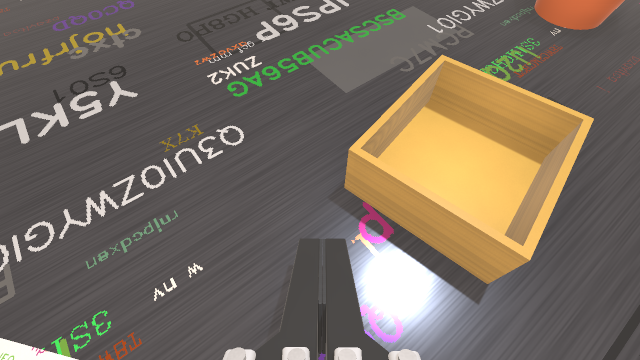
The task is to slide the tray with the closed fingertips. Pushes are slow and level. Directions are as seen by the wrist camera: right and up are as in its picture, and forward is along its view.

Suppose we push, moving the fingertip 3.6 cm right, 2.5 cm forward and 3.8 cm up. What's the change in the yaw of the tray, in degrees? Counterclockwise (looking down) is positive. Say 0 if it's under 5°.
-11

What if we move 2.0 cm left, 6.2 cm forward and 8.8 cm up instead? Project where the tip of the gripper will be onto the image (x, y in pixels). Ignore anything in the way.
(291, 102)
